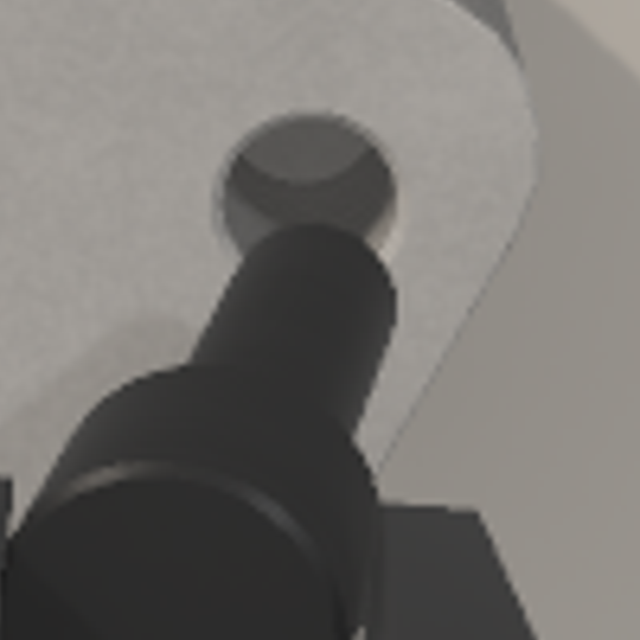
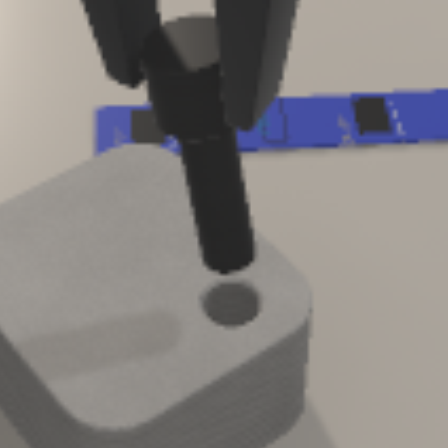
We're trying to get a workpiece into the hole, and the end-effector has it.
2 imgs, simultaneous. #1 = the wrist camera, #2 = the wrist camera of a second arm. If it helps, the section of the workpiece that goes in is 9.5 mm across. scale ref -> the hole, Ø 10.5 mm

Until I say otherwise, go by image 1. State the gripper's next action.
Swing the workpiece's rear end 9 degrees right, pivoting on its tip. Move the workpiece 1.2 mm towards the camera. Then guide it straight in.
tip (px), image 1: [313, 304]
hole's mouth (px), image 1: [309, 206]
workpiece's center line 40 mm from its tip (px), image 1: [186, 588]
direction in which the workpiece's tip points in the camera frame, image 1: [0.17, -0.35, 0.92]
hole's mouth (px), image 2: [231, 301]
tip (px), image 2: [229, 254]
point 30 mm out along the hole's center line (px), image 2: [233, 185]
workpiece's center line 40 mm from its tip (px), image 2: [194, 69]
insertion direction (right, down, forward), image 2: [0.01, 0.72, 0.69]
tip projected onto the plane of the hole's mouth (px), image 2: [228, 306]
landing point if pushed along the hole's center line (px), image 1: [307, 225]
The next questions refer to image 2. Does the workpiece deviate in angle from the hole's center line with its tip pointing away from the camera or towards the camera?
towards
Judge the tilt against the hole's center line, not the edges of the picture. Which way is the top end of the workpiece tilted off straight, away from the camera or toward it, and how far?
Away from the camera, 5 degrees
